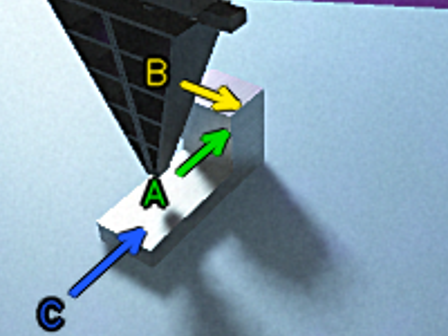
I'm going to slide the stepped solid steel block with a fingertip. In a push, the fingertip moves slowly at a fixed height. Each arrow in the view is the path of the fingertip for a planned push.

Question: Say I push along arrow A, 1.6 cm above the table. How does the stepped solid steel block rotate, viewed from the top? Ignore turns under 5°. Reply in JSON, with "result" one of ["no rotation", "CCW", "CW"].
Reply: {"result": "no rotation"}
